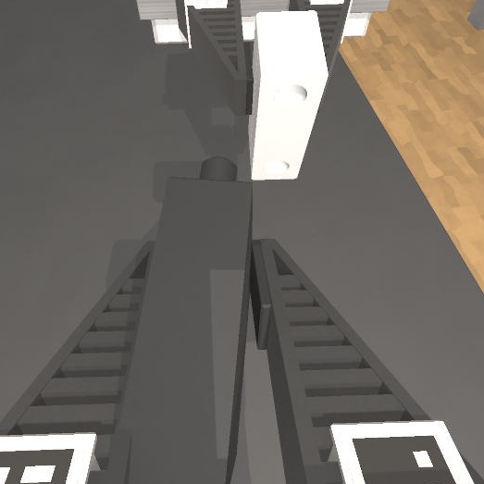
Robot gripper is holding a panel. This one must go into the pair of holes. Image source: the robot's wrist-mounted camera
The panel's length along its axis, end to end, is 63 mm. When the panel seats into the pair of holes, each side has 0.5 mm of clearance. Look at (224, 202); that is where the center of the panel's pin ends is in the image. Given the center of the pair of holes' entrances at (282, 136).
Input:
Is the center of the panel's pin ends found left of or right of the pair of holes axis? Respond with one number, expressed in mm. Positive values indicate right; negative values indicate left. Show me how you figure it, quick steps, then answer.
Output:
Leading end at (224, 202), pair of holes at (282, 136)
Gap along the axis ≈ 28.0 mm
Pushed straight in, it lands at (222, 120)
Its miss has a component of 58.6 px left
Scale that way ≈ 3.18 px/mm
Offset = 58.6 / 3.18 = 18.4 mm
Final answer: -18.4

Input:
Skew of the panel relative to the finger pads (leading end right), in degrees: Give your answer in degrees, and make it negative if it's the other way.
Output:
8

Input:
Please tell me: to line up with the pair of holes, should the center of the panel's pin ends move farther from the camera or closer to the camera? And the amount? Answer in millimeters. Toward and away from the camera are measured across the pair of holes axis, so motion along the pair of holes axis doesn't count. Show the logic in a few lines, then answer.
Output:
Leading end at (224, 202), pair of holes at (282, 136)
Gap along the axis ≈ 28.0 mm
Pushed straight in, it lands at (222, 120)
Its miss has a component of 21.9 px closer to the camera
Scale that way ≈ 1.96 px/mm
Offset = 21.9 / 1.96 = 11.2 mm
Final answer: 11.2 mm farther

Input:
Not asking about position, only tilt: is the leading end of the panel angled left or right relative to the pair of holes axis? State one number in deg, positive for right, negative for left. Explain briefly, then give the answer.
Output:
Leading end at (224, 202)
50 mm back along its center line: (199, 405)
If it were straight, that would be at (230, 406)
The difference has a component of 30.3 px left
At about 4.52 px/mm, that's 30.3 / 4.52 = 6.7 mm
Its tail end leans asin(6.7 / 50) = 8° that way, so its leading end points right
Final answer: 8

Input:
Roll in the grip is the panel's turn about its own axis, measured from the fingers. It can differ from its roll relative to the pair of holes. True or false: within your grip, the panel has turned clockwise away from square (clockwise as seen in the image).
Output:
False

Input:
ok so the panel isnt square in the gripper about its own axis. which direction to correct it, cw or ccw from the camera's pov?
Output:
cw

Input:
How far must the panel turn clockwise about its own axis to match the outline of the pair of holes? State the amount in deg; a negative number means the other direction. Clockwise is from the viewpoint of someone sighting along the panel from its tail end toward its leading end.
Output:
3

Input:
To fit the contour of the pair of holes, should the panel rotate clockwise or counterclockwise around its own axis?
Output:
Clockwise
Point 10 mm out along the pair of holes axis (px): (285, 162)
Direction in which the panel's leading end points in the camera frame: [0.11, -0.90, 0.41]
